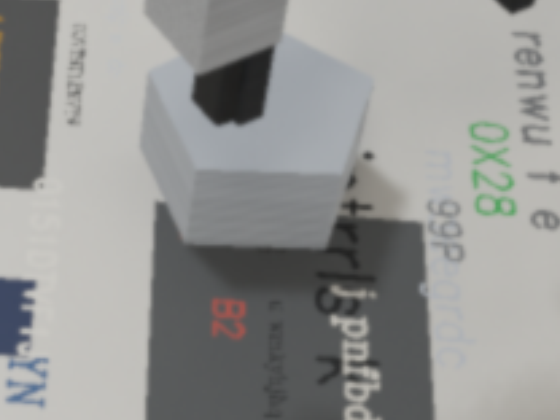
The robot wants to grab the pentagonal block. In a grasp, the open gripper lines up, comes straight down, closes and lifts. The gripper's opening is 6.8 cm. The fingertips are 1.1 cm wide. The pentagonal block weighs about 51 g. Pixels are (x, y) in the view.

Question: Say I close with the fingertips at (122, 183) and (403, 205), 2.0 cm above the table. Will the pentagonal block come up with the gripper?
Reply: Yes.
